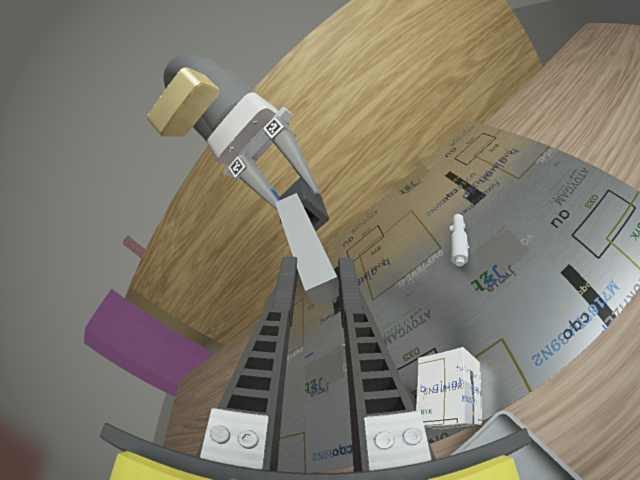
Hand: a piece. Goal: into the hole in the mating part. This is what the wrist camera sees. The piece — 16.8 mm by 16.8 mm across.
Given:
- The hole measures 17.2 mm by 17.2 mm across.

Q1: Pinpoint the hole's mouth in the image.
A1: (304, 220)

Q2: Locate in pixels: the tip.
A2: (289, 206)

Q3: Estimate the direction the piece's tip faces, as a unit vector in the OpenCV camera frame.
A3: [-0.31, -0.63, 0.71]

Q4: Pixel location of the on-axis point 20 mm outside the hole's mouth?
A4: (307, 235)

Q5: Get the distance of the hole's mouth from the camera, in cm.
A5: 19.8 cm

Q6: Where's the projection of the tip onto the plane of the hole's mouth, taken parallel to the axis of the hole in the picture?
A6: (289, 205)

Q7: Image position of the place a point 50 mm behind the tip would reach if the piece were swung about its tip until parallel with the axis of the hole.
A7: (294, 248)

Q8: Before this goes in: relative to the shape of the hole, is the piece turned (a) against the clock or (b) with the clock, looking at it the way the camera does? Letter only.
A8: b

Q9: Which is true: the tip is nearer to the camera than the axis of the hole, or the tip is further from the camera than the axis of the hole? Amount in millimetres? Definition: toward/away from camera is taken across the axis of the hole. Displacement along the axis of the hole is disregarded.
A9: Nearer, 15.7 mm

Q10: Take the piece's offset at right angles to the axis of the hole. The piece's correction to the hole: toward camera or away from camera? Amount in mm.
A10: Away from camera, 15.7 mm.

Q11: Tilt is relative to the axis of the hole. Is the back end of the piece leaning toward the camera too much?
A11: No

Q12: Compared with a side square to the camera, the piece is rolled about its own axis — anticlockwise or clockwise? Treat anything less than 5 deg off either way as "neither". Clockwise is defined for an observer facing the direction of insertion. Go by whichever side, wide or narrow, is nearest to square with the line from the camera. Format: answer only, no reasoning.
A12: neither

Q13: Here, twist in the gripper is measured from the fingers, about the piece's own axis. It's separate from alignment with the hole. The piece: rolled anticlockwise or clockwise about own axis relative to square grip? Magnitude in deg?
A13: Anticlockwise, 18 deg

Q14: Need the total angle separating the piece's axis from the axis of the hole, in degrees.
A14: 10 deg
